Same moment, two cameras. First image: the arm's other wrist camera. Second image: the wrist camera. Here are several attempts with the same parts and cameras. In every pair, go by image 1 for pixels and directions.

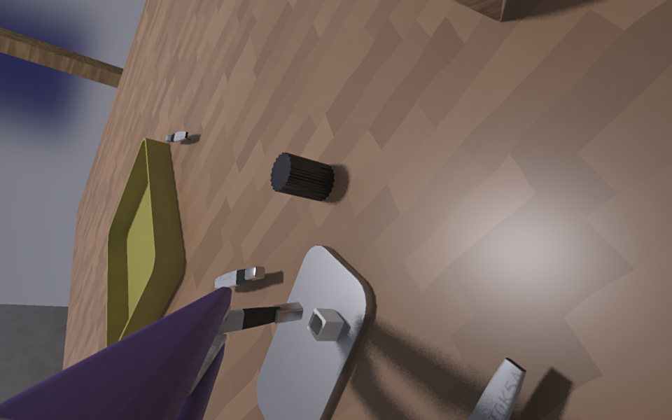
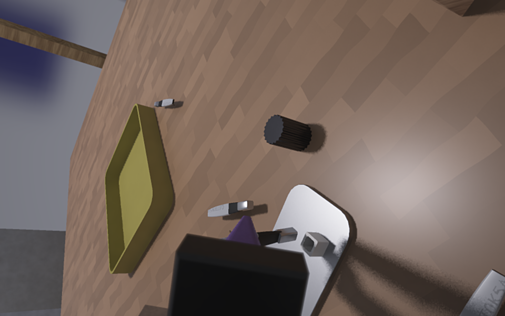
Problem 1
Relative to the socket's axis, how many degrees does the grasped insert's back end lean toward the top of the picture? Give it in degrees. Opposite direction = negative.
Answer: -10

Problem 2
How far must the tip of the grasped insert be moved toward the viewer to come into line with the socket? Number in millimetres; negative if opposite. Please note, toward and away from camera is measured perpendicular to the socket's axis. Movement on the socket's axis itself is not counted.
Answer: +7

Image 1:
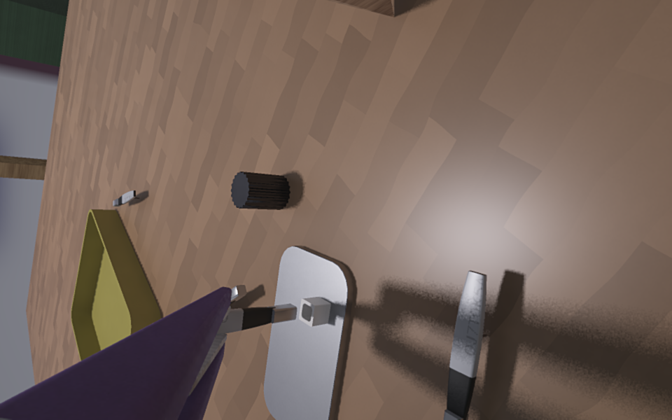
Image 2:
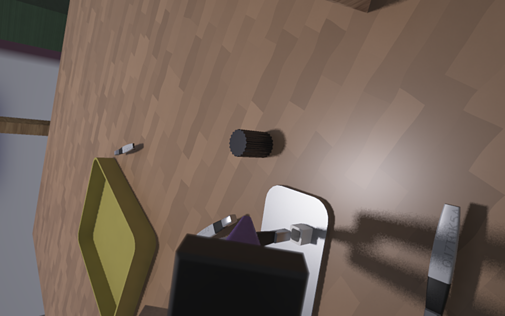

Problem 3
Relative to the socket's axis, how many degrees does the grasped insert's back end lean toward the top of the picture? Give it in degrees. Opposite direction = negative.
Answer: 0

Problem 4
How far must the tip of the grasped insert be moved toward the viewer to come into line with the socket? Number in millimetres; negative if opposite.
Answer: -1

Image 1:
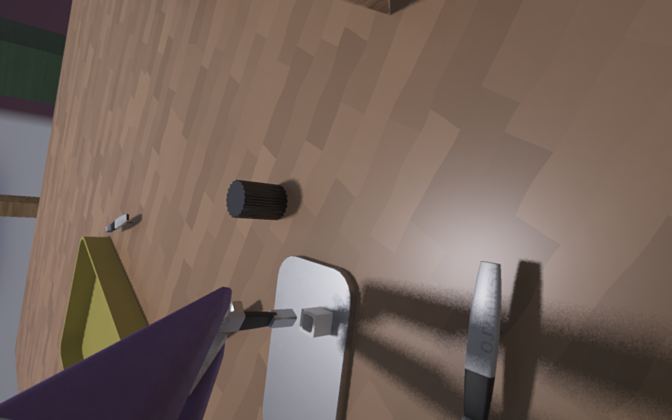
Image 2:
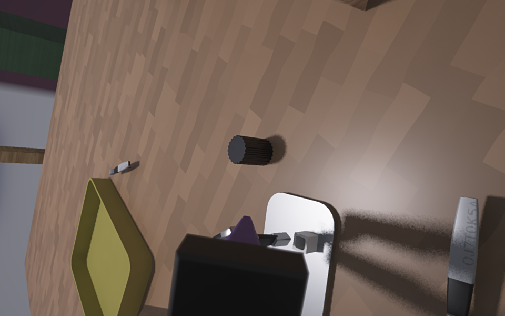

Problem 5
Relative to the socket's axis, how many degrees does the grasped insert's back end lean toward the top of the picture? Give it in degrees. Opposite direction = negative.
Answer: +2

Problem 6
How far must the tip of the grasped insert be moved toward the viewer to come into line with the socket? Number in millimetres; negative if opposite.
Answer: +8

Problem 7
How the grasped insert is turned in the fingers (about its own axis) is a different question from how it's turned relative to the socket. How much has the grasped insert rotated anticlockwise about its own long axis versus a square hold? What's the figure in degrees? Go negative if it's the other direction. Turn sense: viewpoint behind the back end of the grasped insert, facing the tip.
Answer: -23

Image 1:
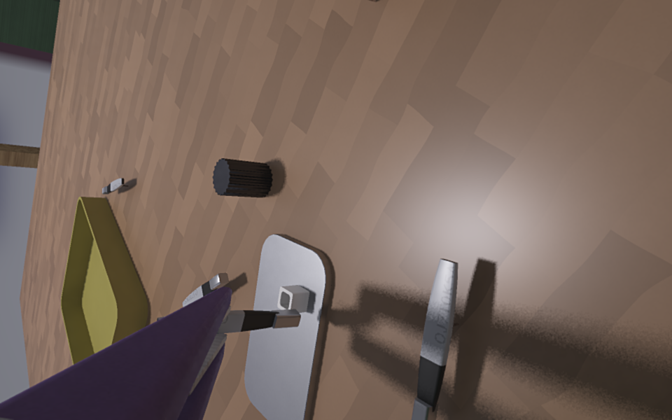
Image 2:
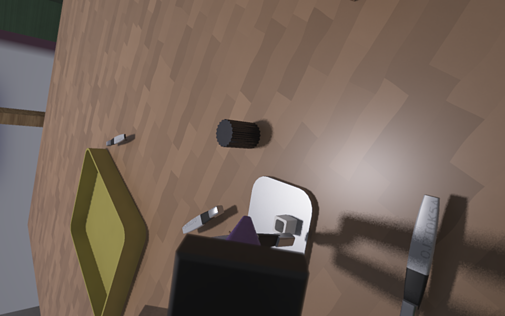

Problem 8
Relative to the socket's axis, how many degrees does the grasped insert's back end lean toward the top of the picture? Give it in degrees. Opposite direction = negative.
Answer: +5

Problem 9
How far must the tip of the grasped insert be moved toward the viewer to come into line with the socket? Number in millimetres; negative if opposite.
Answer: -7
